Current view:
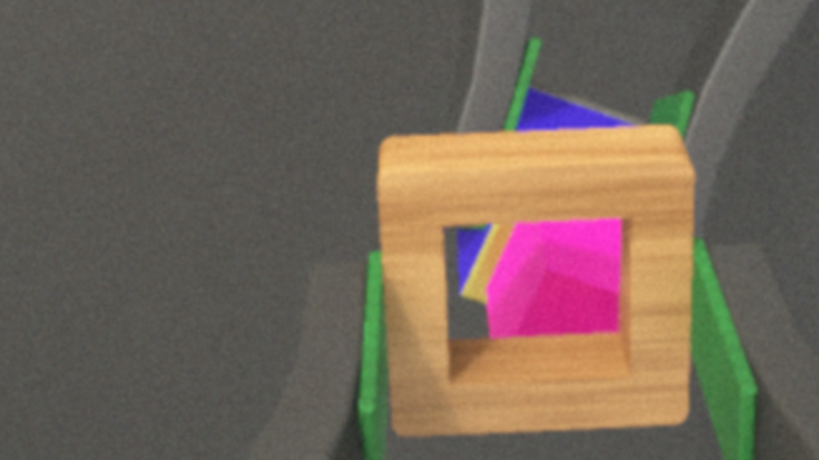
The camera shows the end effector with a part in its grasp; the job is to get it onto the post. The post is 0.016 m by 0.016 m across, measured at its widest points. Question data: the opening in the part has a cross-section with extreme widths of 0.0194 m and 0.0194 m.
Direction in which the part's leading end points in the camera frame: [-0.03, -0.35, 0.94]
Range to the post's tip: 17.0 cm
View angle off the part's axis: 31°
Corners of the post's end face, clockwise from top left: (546,269), (674,312), (618,420), (493,380)
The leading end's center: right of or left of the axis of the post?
Left
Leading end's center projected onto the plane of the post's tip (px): (529,243)
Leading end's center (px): (532,261)
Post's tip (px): (583,346)
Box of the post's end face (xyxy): [493, 269, 674, 420]
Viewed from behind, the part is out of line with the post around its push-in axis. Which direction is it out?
Counterclockwise
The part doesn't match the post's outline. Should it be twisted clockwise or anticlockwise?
clockwise
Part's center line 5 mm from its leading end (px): (535,285)
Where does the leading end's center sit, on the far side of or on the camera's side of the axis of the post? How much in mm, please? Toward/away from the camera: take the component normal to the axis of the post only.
15 mm to the camera's side
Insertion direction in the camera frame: [-0.03, -0.35, 0.94]
